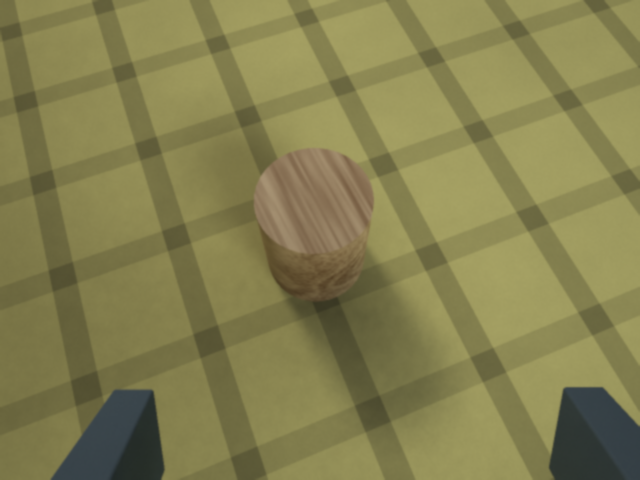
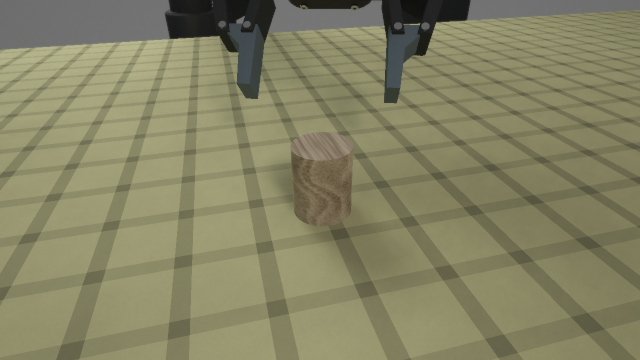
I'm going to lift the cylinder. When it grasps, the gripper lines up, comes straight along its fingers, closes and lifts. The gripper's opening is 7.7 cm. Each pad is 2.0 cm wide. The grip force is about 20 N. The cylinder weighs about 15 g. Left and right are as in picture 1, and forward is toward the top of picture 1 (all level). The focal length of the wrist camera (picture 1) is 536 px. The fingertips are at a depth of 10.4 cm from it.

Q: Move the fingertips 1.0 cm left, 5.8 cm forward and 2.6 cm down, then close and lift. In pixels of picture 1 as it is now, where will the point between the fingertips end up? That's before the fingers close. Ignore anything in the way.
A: [311, 223]

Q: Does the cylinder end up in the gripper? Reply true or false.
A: true
